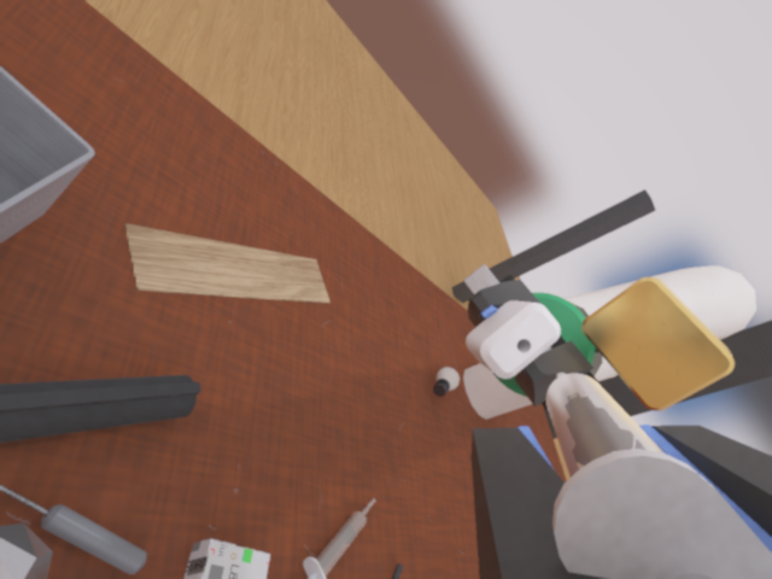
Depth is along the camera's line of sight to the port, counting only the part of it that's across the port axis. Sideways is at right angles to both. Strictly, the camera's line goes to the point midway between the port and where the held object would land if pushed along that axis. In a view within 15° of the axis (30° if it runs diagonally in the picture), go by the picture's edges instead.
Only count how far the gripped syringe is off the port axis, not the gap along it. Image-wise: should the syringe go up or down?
Up
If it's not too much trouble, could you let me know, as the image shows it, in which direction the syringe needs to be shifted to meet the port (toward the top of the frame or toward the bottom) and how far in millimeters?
Toward the top of the frame, 3.8 mm
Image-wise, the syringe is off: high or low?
Low
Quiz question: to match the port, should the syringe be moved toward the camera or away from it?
Toward it
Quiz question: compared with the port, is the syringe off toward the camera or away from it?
Away from it
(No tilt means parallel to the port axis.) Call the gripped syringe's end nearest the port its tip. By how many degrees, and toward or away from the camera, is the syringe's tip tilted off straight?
15 degrees, away from the camera.
